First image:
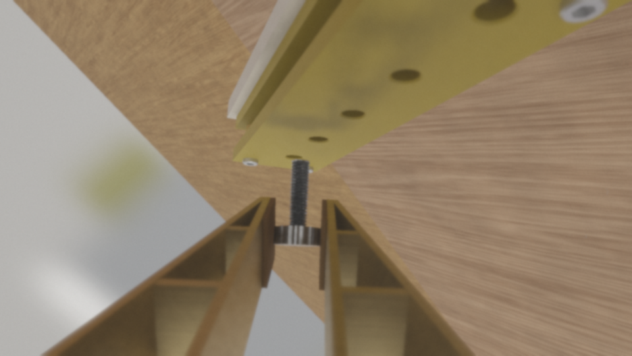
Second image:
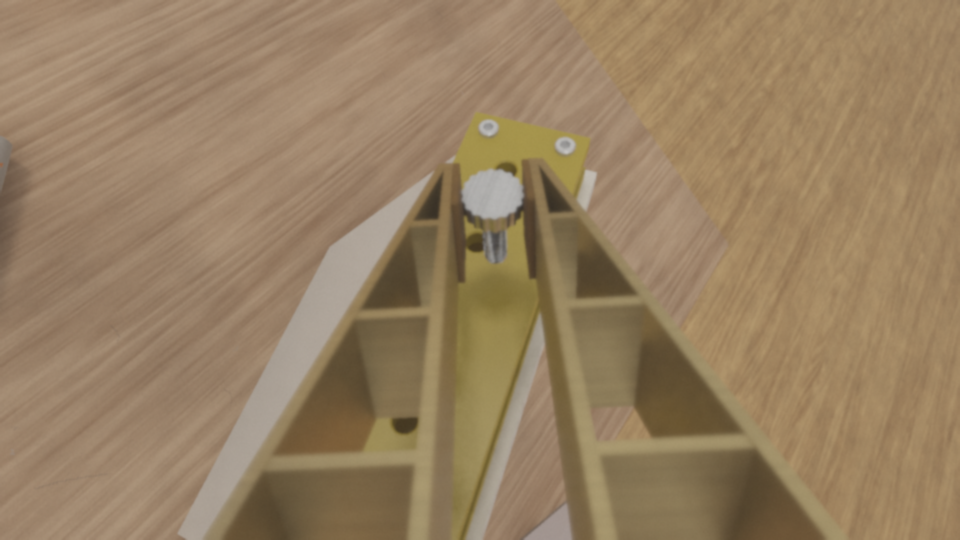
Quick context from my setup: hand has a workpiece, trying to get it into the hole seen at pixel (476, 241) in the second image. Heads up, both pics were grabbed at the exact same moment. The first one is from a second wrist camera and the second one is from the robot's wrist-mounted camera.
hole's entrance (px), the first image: x=318, y=139
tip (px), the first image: x=300, y=161
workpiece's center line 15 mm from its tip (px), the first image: x=298, y=217
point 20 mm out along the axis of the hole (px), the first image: x=315, y=208
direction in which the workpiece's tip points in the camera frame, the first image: [0.04, -0.98, 0.19]
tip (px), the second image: x=495, y=254
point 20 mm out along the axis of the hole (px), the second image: x=472, y=191
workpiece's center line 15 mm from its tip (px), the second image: x=493, y=214
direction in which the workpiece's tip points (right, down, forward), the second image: [0.05, 0.51, 0.86]
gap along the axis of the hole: 9.0 mm
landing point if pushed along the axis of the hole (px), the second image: x=496, y=274
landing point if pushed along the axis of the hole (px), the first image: x=302, y=128
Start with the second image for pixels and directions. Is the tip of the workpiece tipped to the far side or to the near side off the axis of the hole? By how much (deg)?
1.3 degrees to the near side
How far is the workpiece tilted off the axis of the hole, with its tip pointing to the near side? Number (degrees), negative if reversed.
+1.3
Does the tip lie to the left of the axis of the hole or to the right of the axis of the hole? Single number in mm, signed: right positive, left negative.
+4.2
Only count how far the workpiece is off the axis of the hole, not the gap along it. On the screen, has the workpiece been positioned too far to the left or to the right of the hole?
It has been positioned too far to the right.
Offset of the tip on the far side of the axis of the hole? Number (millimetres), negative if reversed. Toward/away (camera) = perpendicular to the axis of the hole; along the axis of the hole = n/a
-9.4
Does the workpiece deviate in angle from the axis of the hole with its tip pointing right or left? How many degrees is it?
0.5 degrees right
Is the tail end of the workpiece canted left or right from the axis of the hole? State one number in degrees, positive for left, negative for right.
+0.5
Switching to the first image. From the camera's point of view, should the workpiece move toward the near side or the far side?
Toward the far side.
